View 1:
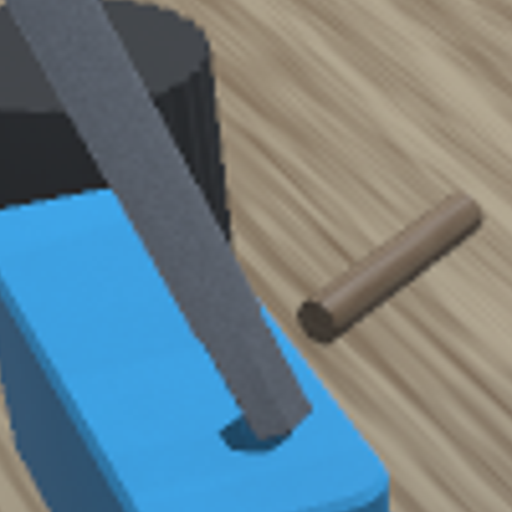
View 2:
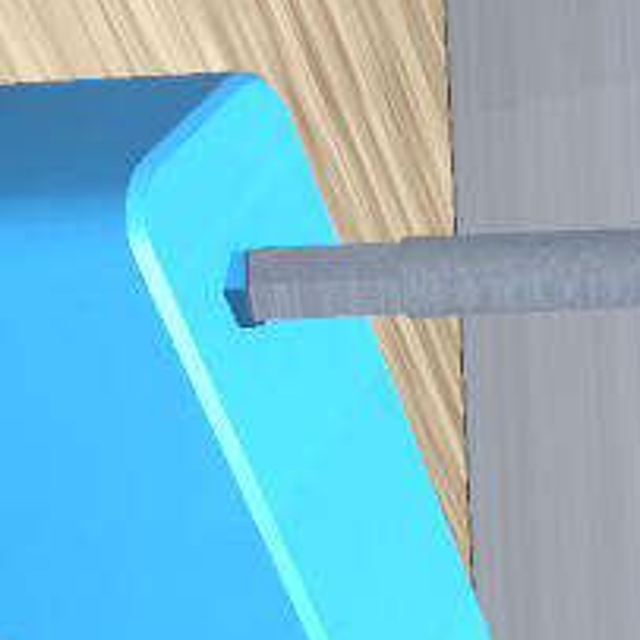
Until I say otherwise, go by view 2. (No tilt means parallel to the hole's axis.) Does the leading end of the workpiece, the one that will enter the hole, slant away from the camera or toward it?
toward

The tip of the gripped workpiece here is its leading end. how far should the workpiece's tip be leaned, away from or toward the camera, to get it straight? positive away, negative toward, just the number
+22°

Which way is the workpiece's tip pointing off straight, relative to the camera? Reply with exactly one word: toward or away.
toward

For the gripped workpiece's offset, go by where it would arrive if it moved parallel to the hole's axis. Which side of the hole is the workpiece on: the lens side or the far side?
the lens side
